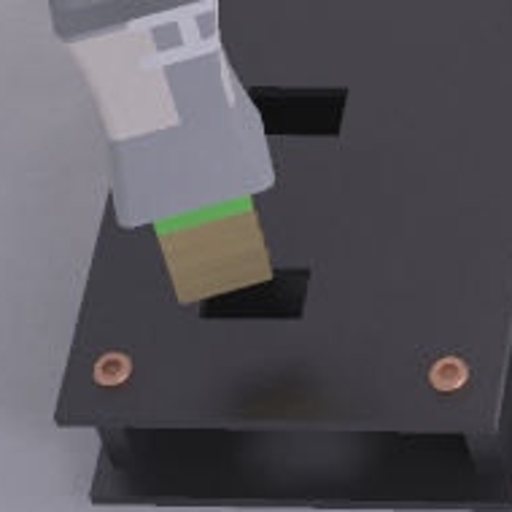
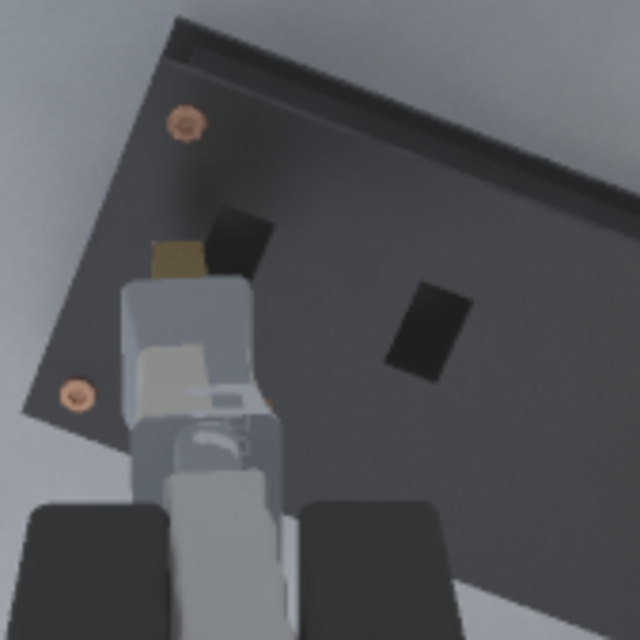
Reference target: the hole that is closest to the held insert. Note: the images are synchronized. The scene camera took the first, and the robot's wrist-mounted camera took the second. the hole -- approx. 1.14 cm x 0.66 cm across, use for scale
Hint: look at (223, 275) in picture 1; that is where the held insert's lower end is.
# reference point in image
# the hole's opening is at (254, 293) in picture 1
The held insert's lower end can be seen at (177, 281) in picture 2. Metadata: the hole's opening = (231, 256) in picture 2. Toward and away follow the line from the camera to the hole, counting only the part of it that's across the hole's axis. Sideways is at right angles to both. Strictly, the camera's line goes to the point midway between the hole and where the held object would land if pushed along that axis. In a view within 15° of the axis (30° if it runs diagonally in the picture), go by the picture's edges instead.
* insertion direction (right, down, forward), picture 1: [0.06, 0.66, 0.75]
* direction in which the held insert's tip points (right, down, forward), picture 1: [0.09, 0.78, 0.63]
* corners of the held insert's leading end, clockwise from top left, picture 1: (176, 272), (264, 247), (271, 279), (182, 304)

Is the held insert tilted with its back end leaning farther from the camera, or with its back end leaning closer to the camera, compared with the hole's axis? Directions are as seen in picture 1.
farther

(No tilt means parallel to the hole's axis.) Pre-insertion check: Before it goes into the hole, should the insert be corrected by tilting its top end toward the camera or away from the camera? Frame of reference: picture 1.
Its top end should be tilted 10° toward the camera.
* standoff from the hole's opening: 11.4 mm
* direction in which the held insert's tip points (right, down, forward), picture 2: [-0.09, -0.28, 0.96]

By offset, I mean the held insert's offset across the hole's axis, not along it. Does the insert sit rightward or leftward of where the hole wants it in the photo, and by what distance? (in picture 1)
Leftward, 2.4 mm
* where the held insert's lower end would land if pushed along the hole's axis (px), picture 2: (188, 239)

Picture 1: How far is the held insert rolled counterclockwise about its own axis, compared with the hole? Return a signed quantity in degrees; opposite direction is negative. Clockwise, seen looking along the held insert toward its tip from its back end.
21

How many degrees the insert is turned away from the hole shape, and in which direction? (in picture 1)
21° counterclockwise
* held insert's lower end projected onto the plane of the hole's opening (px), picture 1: (246, 334)

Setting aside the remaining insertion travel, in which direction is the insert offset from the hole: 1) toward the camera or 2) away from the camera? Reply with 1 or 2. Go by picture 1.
1
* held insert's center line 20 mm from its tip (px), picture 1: (181, 141)
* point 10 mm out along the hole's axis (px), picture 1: (235, 241)
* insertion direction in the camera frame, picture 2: [0.09, -0.26, 0.96]
